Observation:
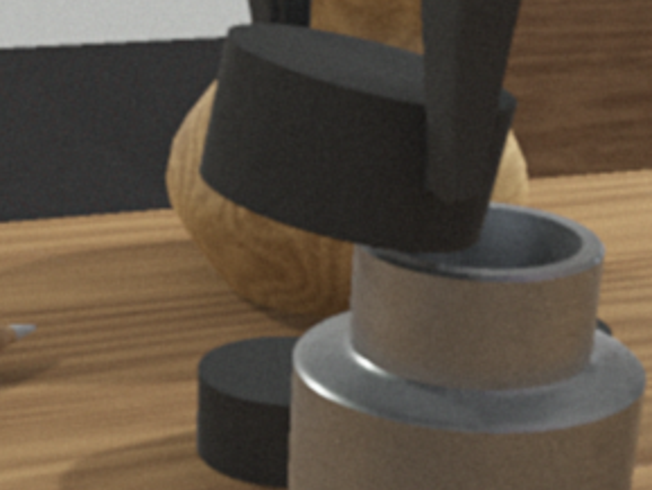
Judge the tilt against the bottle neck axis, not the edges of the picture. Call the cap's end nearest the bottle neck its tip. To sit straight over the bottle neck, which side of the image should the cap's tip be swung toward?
Right
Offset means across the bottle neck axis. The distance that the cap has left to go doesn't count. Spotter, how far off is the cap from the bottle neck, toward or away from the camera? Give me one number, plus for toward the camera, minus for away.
+13 mm
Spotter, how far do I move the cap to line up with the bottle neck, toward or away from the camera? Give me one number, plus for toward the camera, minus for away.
-13 mm
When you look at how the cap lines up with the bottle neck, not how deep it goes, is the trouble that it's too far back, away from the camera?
No
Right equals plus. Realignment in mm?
23 mm
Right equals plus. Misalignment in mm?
-23 mm
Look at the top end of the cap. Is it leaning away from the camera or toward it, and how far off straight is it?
Away from the camera, 3 degrees
